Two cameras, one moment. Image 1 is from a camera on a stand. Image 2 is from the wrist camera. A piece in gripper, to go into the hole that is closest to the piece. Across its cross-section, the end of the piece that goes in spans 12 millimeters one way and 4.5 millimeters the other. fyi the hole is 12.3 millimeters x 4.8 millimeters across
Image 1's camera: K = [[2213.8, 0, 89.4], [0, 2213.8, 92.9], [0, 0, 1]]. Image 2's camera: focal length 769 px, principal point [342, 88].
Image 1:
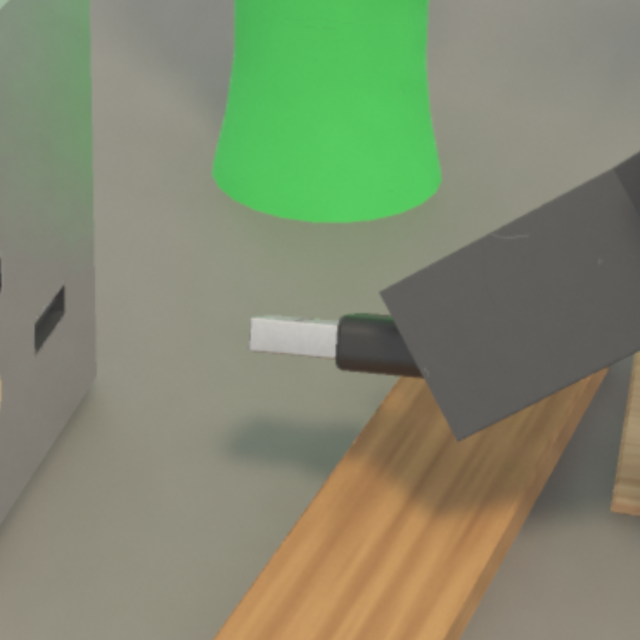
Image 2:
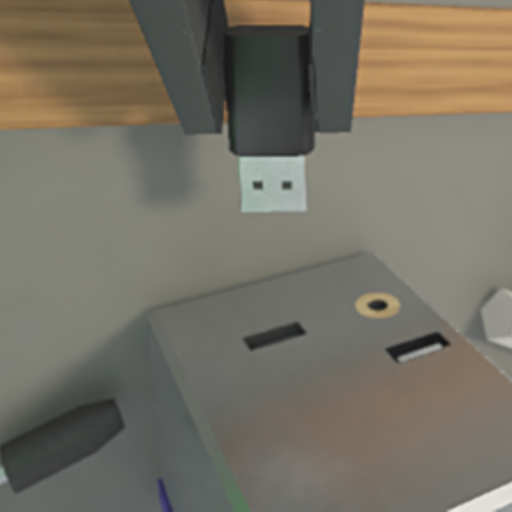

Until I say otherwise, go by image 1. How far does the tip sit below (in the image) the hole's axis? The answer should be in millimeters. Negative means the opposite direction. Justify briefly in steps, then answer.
Tip at [259, 332], hole at [49, 319]
Gap along the axis ≈ 30.2 mm
Pushed straight in, it lands at [49, 300]
Its miss has a component of 18.2 px up in the image
Scale that way ≈ 7.19 px/mm
Offset = 18.2 / 7.19 = 2.5 mm
Answer: -2.5

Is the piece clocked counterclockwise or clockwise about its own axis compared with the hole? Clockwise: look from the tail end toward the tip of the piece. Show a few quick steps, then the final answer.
Across its tip, its midline runs from [258, 349] to [260, 316]
Matched to the hole, that would run from [260, 347] to [258, 318]
So it's rolled about 27° clockwise
Answer: Clockwise

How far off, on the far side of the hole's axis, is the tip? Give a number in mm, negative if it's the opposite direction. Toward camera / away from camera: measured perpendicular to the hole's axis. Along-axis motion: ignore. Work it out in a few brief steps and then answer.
Image 1: tip at [259, 332], hole at [49, 319]
Image 2: tip at [274, 206], hole at [274, 336]
Let g be the gap along the axis, d the offset away from image 1's camera, and s the offset downward in image 1
s ≈ -2.5 mm
In image 1 it looks 28.3 mm out along the axis: 0.95 g + 0.31 d = 28.3
In image 2 it looks 1.0 mm across the axis (right is positive): -0.98 d + 0.18 s = 1.0
Solving: g = 30.3 mm, d = -1.5 mm
Answer: -1.5

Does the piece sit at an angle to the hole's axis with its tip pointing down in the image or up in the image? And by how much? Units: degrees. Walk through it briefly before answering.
Tip at [259, 332]
20 mm back along its center line: [406, 346]
If it were straight, that would be at [405, 355]
The difference has a component of 8.8 px up in the image
At about 7.58 px/mm, that's 8.8 / 7.58 = 1.2 mm
Its tail end leans asin(1.2 / 20) = 3° that way, so its tip points down in the image
Answer: 3° down

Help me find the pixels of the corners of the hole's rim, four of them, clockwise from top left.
[64, 283], [64, 313], [34, 355], [33, 324]

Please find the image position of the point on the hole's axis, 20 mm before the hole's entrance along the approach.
[186, 340]

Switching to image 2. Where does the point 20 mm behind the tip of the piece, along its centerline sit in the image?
[270, 108]

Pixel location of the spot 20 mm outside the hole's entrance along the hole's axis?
[271, 248]

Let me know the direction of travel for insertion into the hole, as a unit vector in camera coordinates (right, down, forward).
[0.01, 0.95, 0.30]

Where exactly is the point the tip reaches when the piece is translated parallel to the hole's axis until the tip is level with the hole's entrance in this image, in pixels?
[280, 344]

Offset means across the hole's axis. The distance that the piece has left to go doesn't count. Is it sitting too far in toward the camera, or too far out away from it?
Too far in toward the camera

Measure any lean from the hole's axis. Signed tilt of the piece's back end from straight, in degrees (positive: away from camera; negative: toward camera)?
-3°

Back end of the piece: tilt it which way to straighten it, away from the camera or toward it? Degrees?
Away from the camera, 3°
